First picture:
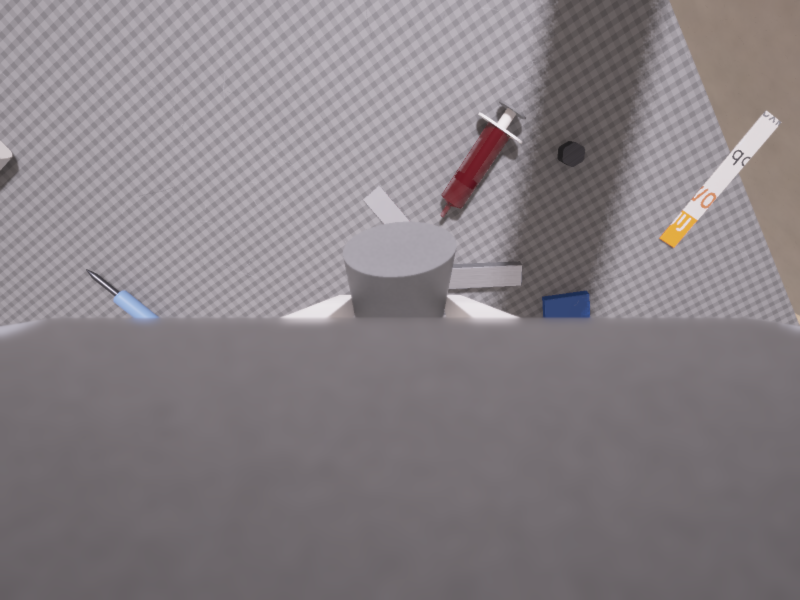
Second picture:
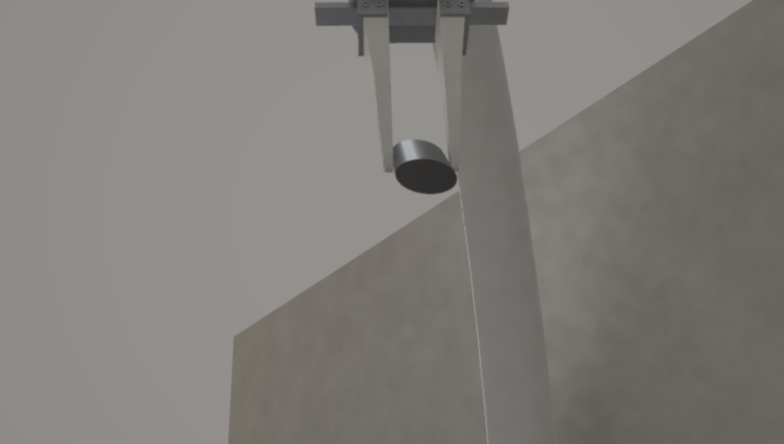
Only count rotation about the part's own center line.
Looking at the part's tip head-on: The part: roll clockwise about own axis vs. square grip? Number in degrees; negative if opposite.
8
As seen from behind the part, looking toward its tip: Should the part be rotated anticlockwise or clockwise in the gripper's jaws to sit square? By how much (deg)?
Clockwise, 8°
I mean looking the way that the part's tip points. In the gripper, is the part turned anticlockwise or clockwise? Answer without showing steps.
Anticlockwise
